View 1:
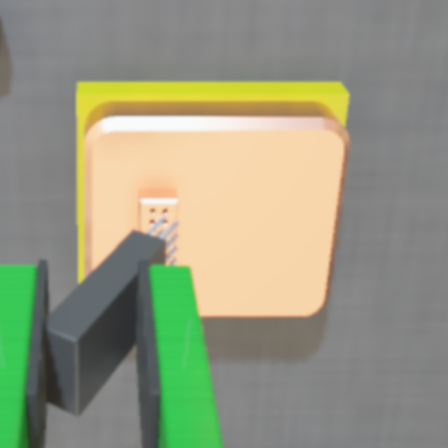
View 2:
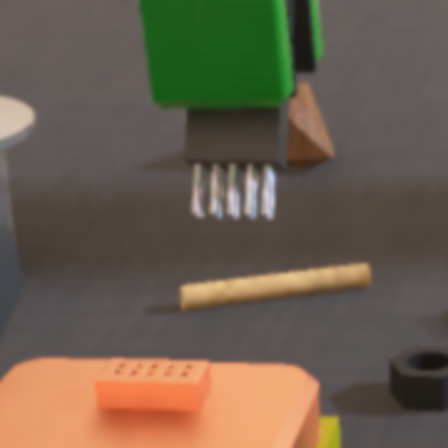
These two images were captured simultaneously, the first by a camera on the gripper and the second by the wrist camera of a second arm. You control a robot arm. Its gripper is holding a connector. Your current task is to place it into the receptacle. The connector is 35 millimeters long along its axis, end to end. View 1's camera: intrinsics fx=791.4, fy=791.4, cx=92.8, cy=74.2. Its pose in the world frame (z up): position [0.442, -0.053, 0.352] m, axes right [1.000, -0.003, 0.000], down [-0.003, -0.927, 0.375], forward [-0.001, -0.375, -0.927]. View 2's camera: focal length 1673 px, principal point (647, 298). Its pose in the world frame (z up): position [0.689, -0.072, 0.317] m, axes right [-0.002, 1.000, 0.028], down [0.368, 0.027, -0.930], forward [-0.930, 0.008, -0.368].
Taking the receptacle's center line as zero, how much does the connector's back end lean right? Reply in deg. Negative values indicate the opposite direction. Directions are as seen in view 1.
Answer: -30.6

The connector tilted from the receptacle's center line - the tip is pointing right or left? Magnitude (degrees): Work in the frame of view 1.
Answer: Right, 30.6°

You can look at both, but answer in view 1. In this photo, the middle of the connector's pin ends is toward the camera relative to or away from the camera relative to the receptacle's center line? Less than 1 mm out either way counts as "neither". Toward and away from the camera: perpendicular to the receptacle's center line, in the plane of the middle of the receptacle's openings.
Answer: Toward
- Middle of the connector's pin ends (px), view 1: (169, 245)
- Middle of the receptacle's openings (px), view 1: (158, 232)
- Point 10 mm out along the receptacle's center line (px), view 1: (162, 260)
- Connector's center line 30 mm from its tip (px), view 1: (77, 351)
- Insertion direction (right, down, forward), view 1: [0.00, -0.37, 0.93]
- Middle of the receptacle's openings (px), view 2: (152, 369)
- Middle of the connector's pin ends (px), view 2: (232, 216)
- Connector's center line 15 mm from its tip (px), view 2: (238, 117)
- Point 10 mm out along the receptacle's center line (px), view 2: (147, 308)
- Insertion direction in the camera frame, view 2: [-0.03, 0.93, 0.37]
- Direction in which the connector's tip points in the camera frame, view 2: [-0.02, 0.99, -0.16]
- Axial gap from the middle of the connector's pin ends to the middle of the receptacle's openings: 2.49 cm
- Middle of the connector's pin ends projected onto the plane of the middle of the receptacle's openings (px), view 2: (243, 370)
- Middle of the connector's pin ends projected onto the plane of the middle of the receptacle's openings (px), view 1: (158, 174)
